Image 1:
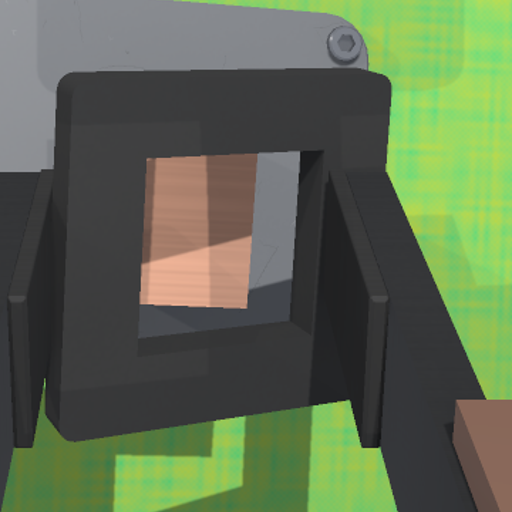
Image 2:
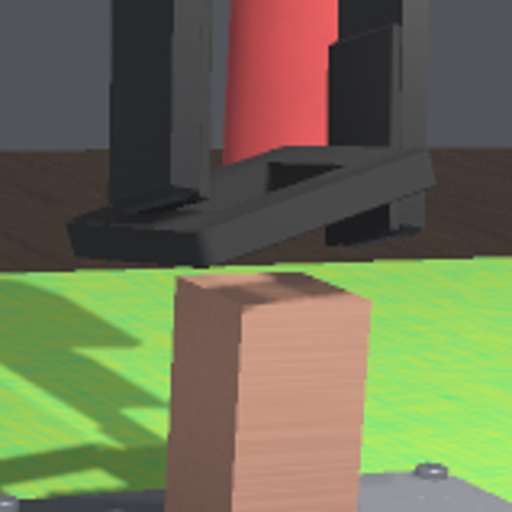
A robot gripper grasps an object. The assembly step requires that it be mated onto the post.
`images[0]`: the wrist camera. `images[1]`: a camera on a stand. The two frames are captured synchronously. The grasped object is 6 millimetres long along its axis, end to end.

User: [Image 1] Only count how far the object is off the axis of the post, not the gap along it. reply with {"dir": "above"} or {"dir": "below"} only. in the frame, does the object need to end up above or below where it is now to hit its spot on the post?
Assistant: {"dir": "above"}

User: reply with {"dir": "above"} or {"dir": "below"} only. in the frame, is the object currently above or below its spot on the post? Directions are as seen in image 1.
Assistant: {"dir": "below"}

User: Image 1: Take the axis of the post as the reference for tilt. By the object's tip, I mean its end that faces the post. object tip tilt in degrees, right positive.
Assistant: -15

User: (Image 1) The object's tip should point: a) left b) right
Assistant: b

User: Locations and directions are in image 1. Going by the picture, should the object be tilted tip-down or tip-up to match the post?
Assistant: tip-down

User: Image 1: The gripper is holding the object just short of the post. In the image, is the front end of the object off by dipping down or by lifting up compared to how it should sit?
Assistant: up

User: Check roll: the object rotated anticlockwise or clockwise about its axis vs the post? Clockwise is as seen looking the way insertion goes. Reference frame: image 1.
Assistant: anticlockwise

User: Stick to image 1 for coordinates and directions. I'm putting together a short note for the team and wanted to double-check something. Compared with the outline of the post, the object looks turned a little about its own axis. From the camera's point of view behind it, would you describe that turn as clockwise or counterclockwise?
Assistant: Counterclockwise
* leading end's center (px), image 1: (212, 238)
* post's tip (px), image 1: (170, 220)
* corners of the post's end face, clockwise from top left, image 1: (92, 130), (258, 140), (246, 308), (79, 301)
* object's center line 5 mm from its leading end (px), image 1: (228, 248)
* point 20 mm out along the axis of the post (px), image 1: (194, 239)
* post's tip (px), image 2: (273, 287)
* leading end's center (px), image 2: (253, 221)
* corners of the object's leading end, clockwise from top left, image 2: (69, 257), (293, 178), (441, 184), (206, 270)
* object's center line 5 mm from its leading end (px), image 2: (245, 192)
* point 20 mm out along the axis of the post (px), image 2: (279, 170)
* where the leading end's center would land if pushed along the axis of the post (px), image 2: (249, 287)
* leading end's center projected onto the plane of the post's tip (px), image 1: (197, 227)
